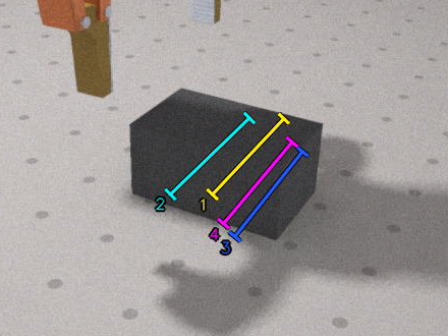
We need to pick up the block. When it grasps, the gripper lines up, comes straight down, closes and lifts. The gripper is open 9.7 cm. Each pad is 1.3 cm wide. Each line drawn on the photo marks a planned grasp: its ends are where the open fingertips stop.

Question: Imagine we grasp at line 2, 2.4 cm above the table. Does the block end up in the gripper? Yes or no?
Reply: Yes
